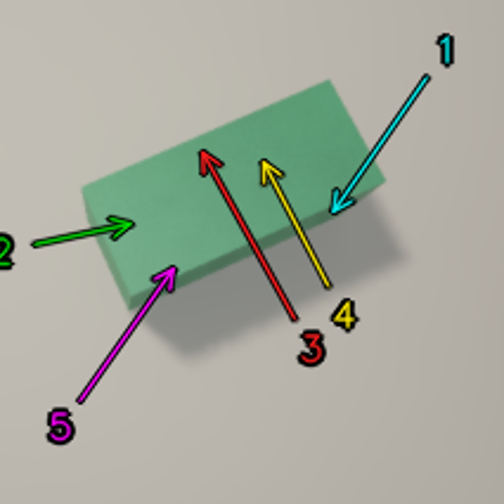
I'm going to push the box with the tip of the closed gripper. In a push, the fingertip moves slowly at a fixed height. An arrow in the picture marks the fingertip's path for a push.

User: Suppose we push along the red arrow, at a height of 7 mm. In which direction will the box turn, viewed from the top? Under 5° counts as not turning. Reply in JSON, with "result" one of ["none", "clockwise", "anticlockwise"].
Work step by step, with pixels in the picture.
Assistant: The push goes from (294, 319) to (202, 152).
In the picture, it goes mostly up.
The center of mass is at (222, 202). Projected to the push's height, it's at (216, 213).
The push's line passes right of the center of mass.
Pushing up, right of the center of mass, turns it counterclockwise.
Answer: {"result": "anticlockwise"}
